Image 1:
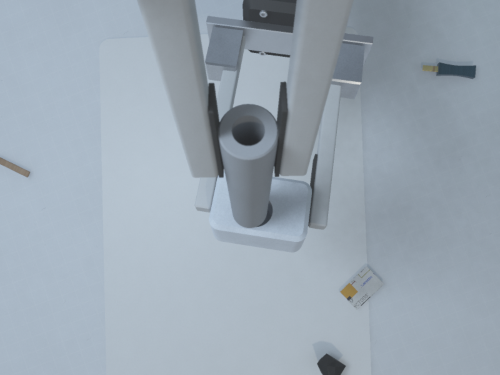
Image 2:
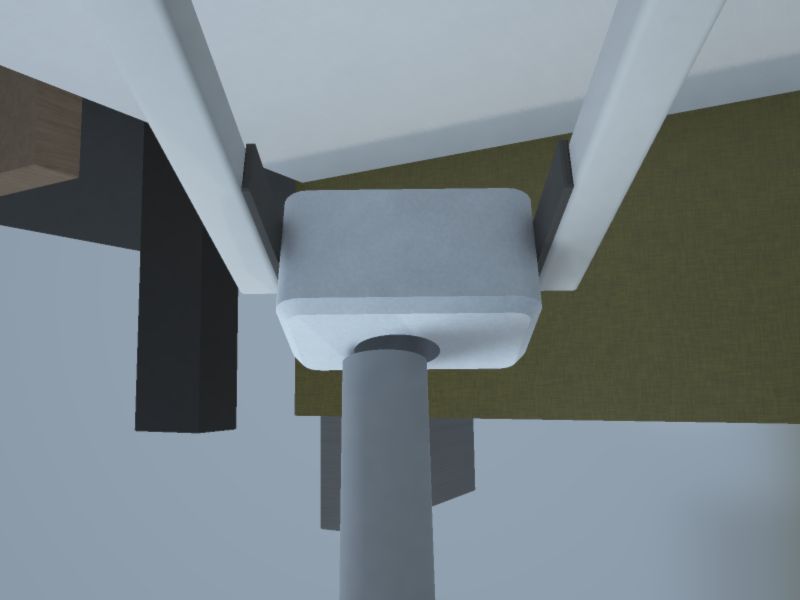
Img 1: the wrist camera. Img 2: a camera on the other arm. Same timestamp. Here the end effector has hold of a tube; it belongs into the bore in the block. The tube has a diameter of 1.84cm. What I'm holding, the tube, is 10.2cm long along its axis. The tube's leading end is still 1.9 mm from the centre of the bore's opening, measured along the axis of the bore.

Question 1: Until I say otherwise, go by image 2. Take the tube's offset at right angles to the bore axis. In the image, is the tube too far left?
Yes

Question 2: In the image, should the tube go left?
No

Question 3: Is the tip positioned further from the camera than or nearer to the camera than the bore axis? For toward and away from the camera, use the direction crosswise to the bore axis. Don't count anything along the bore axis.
Further

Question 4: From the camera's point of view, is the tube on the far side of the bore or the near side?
The far side

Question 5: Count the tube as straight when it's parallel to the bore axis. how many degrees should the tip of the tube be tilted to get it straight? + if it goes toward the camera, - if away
-4°

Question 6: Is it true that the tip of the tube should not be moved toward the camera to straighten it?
Yes
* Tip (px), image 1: (249,211)
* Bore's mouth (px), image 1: (255,210)
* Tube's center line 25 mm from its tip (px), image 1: (249,198)
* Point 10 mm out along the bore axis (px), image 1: (255,204)
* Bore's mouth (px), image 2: (397,351)
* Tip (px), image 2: (384,362)
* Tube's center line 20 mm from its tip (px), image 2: (385,455)
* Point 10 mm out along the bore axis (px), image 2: (397,395)
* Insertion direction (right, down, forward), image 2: [-0.01, -0.89, 0.45]
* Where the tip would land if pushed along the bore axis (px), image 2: (384,354)
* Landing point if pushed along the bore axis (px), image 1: (249,212)

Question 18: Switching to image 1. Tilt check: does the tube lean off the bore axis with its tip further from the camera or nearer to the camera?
Further

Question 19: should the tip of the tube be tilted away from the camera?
no
